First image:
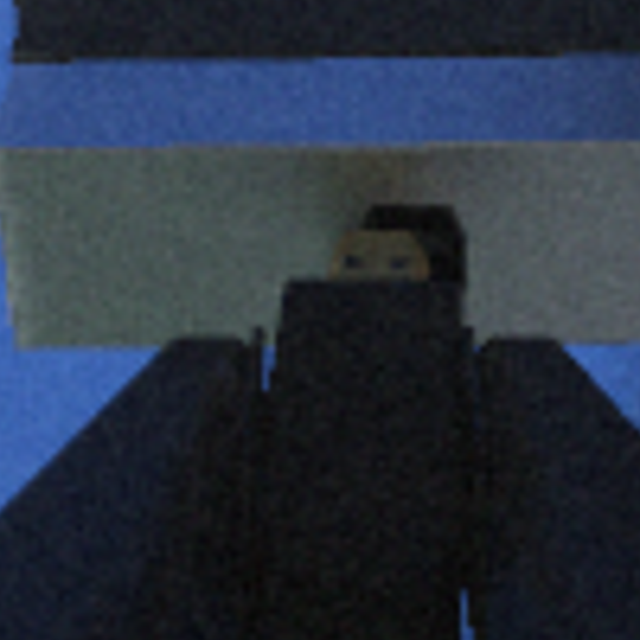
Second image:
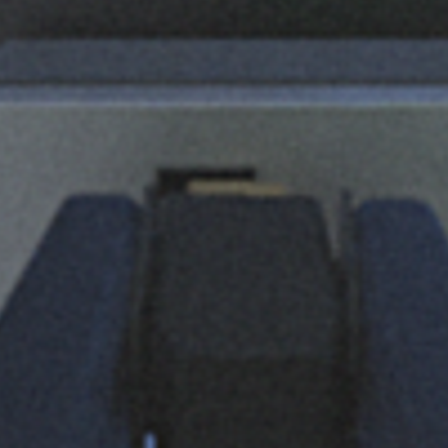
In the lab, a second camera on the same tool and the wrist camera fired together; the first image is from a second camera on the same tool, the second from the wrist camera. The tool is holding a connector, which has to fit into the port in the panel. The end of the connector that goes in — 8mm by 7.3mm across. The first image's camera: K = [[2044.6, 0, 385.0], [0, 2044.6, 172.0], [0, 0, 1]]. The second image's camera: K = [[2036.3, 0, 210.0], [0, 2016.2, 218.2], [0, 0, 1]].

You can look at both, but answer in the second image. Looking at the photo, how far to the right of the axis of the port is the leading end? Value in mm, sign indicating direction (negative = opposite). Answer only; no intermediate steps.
3

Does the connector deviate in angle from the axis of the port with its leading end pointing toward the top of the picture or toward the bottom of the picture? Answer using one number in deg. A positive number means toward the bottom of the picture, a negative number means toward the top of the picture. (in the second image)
-7

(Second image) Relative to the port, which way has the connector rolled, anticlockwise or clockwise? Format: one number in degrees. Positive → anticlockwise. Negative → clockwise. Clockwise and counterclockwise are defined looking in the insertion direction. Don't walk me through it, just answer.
-1

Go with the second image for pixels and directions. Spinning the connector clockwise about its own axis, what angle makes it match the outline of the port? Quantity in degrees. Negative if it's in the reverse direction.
-1
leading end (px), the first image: (379, 270)
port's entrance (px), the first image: (411, 249)
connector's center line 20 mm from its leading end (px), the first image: (369, 401)
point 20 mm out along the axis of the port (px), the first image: (412, 401)
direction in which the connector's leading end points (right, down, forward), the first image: [0.03, -0.42, 0.91]
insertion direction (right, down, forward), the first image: [0.01, -0.53, 0.85]
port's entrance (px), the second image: (206, 214)
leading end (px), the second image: (235, 222)
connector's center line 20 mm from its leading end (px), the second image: (240, 292)
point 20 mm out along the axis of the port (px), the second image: (202, 253)
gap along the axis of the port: 3 mm
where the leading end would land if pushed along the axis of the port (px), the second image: (235, 216)
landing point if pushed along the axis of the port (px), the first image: (379, 248)

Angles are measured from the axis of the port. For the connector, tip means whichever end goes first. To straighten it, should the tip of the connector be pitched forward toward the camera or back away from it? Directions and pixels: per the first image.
The tip should be pitched forward toward the camera.

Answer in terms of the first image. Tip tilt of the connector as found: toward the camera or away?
As found, the tip is tilted 7° away from the camera.

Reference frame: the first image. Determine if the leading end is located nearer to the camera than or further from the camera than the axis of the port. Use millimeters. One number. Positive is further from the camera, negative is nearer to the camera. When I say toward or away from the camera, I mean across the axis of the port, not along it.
0
